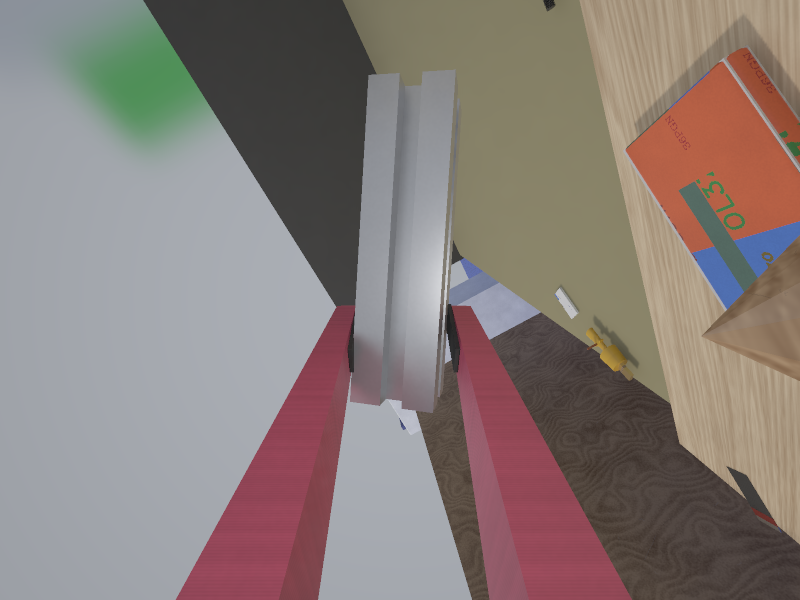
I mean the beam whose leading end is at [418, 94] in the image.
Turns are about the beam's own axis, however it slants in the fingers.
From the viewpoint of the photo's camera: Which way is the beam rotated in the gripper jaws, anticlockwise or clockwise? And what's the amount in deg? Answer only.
12.5 deg anticlockwise

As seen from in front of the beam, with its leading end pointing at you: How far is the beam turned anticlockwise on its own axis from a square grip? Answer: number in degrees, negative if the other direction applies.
-12.5
